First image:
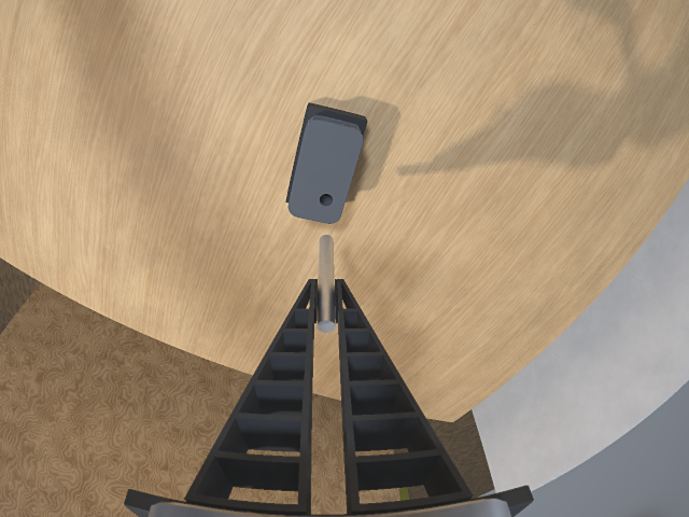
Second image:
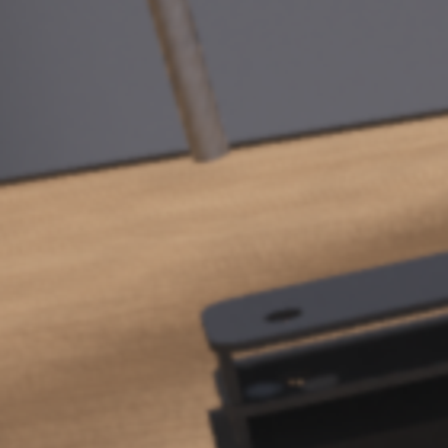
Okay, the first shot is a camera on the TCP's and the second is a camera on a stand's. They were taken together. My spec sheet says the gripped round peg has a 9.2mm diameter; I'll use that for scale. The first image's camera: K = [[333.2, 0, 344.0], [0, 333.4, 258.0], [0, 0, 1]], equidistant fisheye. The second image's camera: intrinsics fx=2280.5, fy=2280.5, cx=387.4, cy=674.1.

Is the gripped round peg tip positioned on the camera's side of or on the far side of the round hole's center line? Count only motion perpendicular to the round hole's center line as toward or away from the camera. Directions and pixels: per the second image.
Camera's side
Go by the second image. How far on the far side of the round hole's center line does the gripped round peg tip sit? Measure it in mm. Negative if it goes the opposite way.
-3
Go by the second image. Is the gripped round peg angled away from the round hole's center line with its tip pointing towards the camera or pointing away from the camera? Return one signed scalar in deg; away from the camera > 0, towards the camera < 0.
1
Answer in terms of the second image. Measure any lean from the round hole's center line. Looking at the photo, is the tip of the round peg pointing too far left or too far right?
It's pointing too far right.
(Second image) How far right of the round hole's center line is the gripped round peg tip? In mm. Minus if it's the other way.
-9
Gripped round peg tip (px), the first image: (326, 240)
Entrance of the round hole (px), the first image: (326, 200)
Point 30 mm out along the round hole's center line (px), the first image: (325, 218)
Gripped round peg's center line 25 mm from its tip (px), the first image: (326, 265)
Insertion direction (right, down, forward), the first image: [-0.04, -0.57, 0.82]
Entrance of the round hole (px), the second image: (283, 315)
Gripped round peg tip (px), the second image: (211, 156)
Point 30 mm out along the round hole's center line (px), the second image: (259, 195)
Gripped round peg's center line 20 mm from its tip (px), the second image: (188, 73)
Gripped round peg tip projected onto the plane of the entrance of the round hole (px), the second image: (246, 326)
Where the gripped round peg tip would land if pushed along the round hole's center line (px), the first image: (326, 211)
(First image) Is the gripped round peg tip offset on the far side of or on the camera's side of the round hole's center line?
Far side
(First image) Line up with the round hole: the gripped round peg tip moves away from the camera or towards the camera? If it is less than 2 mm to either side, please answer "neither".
Towards
